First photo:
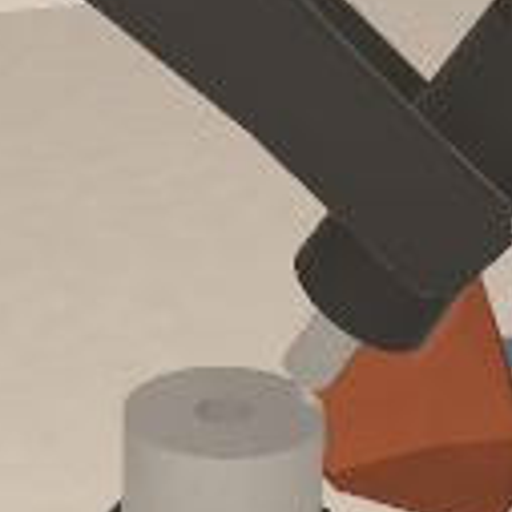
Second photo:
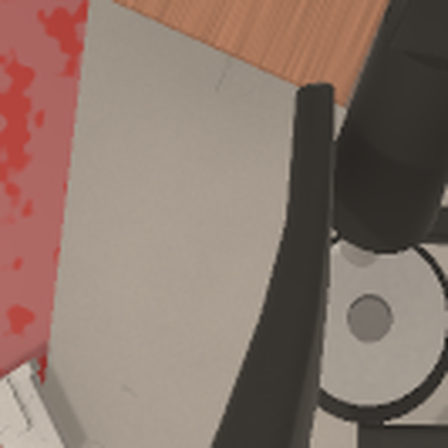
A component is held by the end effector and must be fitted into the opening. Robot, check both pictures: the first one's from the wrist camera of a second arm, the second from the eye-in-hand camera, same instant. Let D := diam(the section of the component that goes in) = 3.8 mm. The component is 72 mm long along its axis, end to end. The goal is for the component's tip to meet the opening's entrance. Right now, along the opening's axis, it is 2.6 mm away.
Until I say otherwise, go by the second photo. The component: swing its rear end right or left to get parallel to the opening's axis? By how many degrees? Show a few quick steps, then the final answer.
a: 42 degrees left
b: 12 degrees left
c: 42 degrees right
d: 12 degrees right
Tip at (359, 249)
30 mm back along its center line: (436, 37)
If it were straight, that would be at (361, 214)
The difference has a component of 76.1 px right
At about 12.48 px/mm, that's 76.1 / 12.48 = 6.1 mm
Its rear end leans asin(6.1 / 30) = 12° that way, so its tip points left
So: b

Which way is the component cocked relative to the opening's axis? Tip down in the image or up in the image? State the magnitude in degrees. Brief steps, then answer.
Tip at (359, 249)
30 mm back along its center line: (436, 37)
If it were straight, that would be at (361, 214)
The difference has a component of 185.0 px up in the image
At about 12.95 px/mm, that's 185.0 / 12.95 = 14.3 mm
Its rear end leans asin(14.3 / 30) = 28° that way, so its tip points down in the image
So: Down, 28 degrees

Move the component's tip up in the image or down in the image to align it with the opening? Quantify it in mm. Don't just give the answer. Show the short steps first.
Tip at (359, 249), opening at (369, 318)
Gap along the axis ≈ 2.6 mm
Pushed straight in, it lands at (359, 251)
Its miss has a component of 66.7 px up in the image
Scale that way ≈ 11.63 px/mm
Offset = 66.7 / 11.63 = 5.7 mm
So: Down, 5.7 mm

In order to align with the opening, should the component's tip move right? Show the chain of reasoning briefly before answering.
Tip at (359, 249), opening at (369, 318)
Gap along the axis ≈ 2.6 mm
Pushed straight in, it lands at (359, 251)
Its miss has a component of 10.5 px left
Scale that way ≈ 10.77 px/mm
Offset = 10.5 / 10.77 = 1.0 mm
So: Yes
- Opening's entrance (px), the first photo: (224, 410)
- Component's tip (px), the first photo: (304, 371)
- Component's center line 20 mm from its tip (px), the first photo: (457, 167)
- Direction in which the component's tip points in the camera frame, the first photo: [-0.50, 0.76, 0.41]
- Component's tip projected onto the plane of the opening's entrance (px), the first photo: (303, 404)
